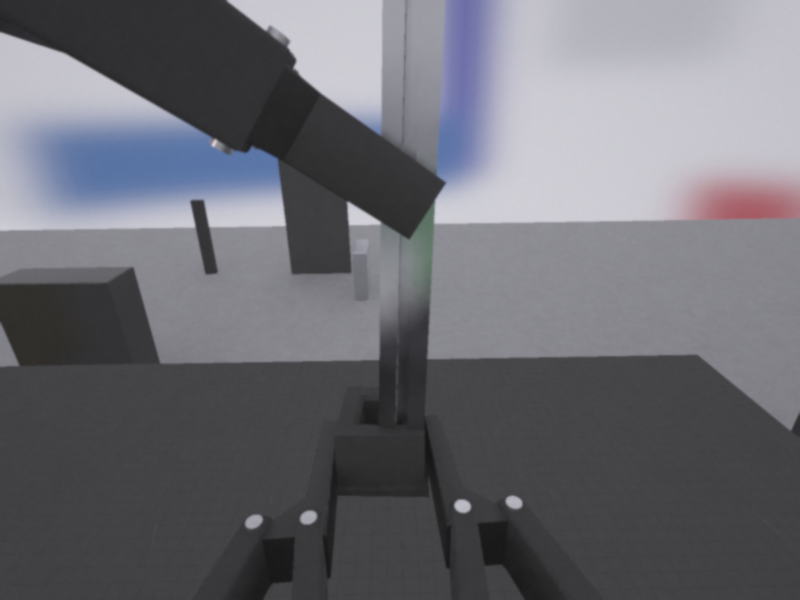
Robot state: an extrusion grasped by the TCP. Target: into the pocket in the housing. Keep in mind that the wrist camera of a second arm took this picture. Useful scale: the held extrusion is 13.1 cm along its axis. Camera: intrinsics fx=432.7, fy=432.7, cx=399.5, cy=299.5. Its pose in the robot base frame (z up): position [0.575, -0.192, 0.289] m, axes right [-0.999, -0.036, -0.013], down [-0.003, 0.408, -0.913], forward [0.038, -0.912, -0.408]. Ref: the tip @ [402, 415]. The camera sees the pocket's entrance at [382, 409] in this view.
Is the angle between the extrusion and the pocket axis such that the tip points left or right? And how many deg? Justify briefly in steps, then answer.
Tip at [402, 415]
50 mm back along its center line: [406, 276]
If it were straight, that would be at [400, 277]
The difference has a component of 6.6 px right
At about 3.25 px/mm, that's 6.6 / 3.25 = 2.0 mm
Its back end leans asin(2.0 / 50) = 2° that way, so its tip points left
Answer: 2° left
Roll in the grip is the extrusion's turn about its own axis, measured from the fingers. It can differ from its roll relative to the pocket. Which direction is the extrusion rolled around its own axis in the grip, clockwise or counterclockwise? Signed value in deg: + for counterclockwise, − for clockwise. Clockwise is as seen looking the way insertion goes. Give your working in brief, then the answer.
Across its tip, its midline runs from [381, 414] to [424, 416]
Square in the fingers, that would run from [381, 417] to [423, 413]
So it's rolled about 14° clockwise
Answer: -14
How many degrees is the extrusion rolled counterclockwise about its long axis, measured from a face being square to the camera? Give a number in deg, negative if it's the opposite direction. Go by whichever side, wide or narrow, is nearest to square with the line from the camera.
-3
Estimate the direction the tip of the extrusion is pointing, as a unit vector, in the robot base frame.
[0.03, 0.08, -1.00]
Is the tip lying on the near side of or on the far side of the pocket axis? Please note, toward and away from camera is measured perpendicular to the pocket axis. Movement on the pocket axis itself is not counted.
near side
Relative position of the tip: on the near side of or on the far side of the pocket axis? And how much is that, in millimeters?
5.4 mm to the near side
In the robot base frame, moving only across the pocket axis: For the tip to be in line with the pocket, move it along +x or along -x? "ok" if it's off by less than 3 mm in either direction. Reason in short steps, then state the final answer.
Move right ≈ -7.2 mm, along [-1.00, -0.07, 0.00]
Move to the far side ≈ 5.4 mm, along [0.07, -1.00, -0.07]
x: -7.2 × -1.0 + 5.4 × 0.07 = 7.6 mm
Answer: +x
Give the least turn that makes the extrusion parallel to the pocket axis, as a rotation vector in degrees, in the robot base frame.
[-1, 2, 0]
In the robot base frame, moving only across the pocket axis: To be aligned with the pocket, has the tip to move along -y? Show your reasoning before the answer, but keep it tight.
Move right ≈ -7.2 mm, along [-1.00, -0.07, 0.00]
Move to the far side ≈ 5.4 mm, along [0.07, -1.00, -0.07]
y: -7.2 × -0.07 + 5.4 × -1.0 = -4.9 mm
Answer: yes
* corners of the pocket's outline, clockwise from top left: [363, 397], [404, 397], [403, 422], [358, 422]
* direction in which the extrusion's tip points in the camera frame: [-0.02, 0.94, 0.33]
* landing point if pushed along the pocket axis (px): [402, 417]
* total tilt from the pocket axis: 2°
